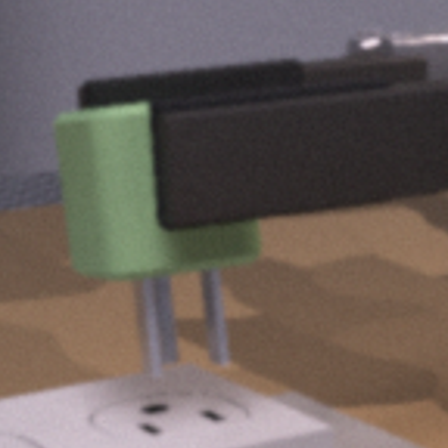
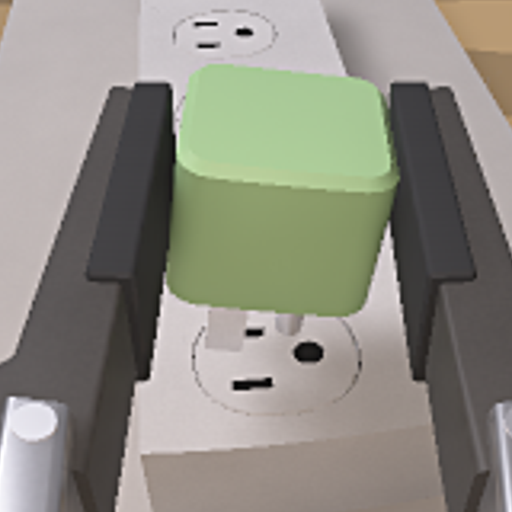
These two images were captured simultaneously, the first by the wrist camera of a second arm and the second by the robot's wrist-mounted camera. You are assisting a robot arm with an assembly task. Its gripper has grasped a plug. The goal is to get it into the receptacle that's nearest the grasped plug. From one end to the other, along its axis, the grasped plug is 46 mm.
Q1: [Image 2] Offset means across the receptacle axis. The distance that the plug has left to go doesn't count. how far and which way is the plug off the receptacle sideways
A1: 3.9 mm left
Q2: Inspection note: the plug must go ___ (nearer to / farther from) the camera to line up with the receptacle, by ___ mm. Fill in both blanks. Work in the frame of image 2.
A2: Farther from, 1.0 mm
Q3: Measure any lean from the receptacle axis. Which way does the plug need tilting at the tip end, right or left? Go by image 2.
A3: Right
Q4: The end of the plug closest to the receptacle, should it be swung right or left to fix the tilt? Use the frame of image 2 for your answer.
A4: It should be swung right.
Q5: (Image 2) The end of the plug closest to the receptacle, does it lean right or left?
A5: It leans left.
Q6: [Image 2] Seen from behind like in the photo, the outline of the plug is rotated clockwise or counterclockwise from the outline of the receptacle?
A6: clockwise
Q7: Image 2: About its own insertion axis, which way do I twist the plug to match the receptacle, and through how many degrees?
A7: Counterclockwise, through 7.5 degrees.
